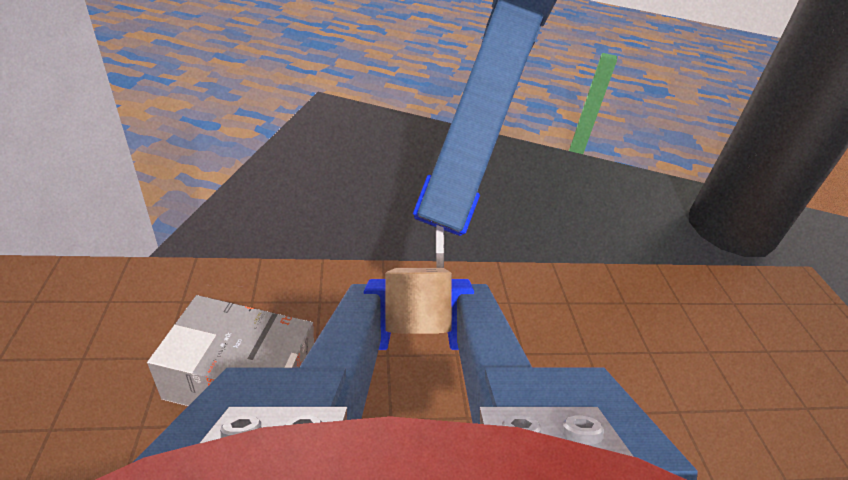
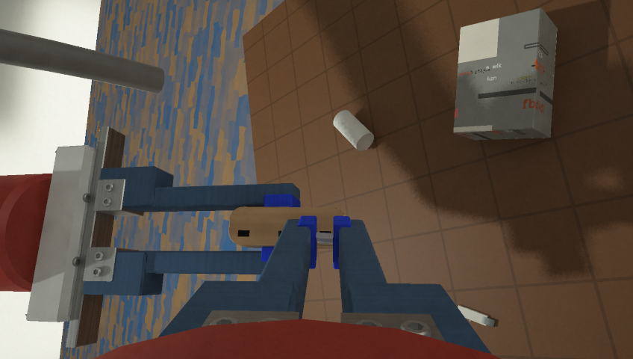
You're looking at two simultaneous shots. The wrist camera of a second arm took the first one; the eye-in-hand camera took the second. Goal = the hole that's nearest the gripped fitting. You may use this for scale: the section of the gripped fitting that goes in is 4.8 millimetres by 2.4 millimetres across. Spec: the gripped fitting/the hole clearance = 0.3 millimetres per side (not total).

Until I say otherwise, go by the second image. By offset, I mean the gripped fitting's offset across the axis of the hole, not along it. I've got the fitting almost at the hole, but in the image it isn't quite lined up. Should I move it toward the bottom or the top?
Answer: top
